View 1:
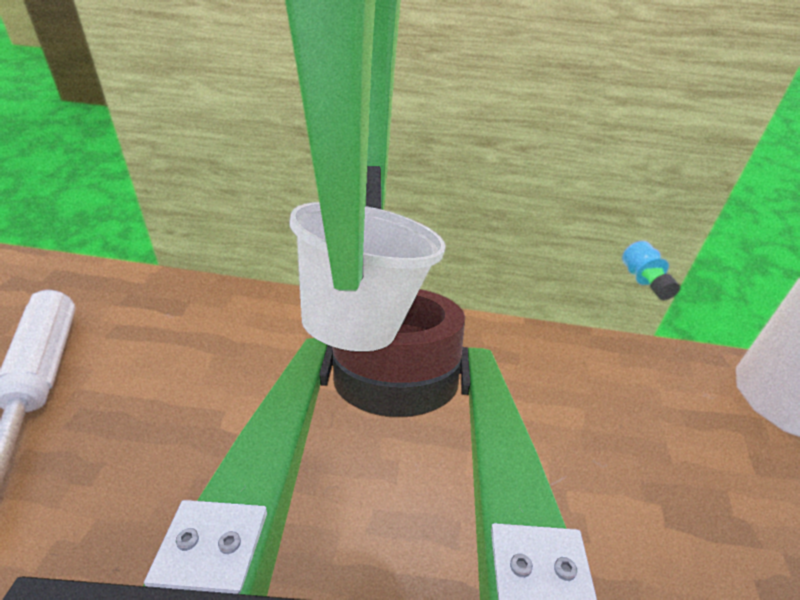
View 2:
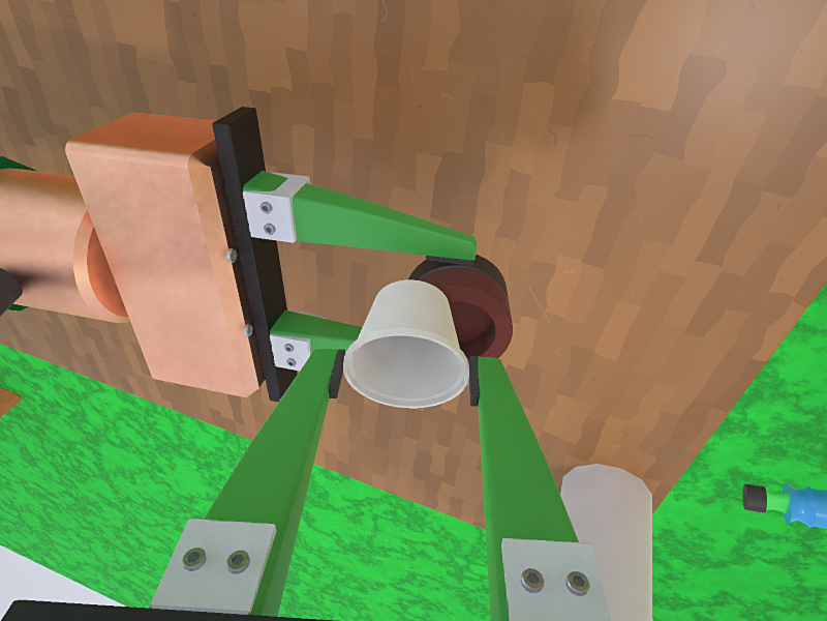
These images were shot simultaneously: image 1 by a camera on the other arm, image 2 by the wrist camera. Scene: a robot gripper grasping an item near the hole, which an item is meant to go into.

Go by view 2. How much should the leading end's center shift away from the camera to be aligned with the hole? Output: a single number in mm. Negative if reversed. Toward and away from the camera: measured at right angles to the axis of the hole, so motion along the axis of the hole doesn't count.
12.5

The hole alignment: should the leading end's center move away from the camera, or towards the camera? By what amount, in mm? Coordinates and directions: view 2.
12.5 mm away

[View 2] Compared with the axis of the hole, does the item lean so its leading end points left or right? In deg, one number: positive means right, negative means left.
1

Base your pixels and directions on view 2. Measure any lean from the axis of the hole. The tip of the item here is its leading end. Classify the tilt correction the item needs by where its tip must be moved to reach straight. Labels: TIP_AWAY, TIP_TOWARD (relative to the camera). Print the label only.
TIP_AWAY

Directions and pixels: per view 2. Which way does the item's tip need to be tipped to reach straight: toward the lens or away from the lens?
Away from the lens, by 11°.
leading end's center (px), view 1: (349, 325)
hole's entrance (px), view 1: (399, 311)
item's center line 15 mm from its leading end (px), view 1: (360, 273)
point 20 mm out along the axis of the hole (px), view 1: (401, 245)
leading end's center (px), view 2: (411, 306)
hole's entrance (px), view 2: (456, 333)
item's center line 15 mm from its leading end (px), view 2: (408, 342)
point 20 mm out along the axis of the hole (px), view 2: (457, 373)
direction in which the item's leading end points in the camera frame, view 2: [0.06, -0.74, 0.67]
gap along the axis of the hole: 2.4 mm
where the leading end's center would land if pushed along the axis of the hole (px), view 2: (412, 302)
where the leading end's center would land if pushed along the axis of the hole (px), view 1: (349, 333)

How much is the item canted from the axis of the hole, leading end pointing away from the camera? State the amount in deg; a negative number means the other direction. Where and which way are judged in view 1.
2
